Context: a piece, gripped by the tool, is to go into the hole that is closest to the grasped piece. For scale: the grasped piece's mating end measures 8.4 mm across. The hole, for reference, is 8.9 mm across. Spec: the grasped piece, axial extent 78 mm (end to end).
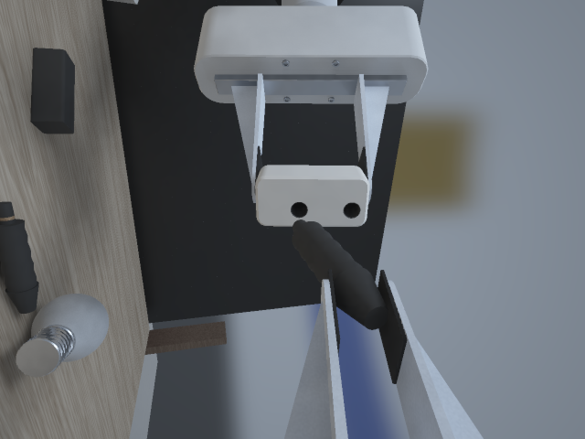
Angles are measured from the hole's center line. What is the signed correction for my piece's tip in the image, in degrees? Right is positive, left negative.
20°

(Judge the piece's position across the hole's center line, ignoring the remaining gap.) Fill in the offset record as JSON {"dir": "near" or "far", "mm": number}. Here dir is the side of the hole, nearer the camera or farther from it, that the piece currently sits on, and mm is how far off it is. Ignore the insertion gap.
{"dir": "far", "mm": 3.9}

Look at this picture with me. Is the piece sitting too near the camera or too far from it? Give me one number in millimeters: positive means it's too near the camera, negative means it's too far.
-3.9 mm

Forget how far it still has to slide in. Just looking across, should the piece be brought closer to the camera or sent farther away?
closer
